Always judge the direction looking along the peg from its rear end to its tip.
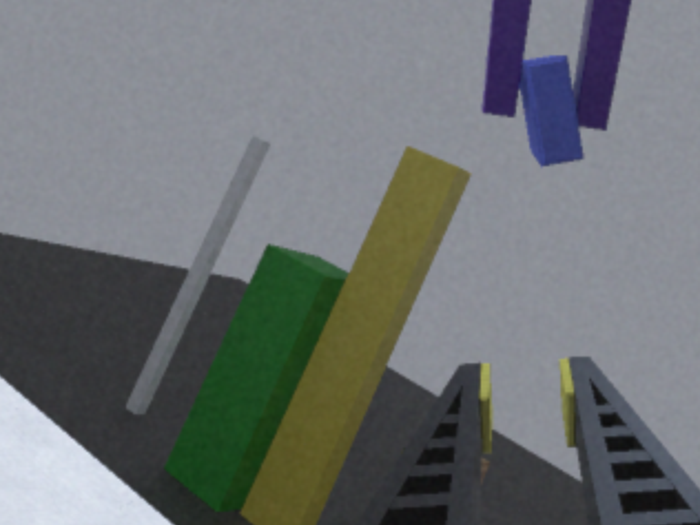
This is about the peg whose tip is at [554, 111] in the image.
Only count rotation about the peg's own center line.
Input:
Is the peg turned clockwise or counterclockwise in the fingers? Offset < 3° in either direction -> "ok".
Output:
clockwise

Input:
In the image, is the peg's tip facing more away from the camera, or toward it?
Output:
toward

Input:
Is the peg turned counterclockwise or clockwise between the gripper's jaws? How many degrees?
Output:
clockwise, 17.7°
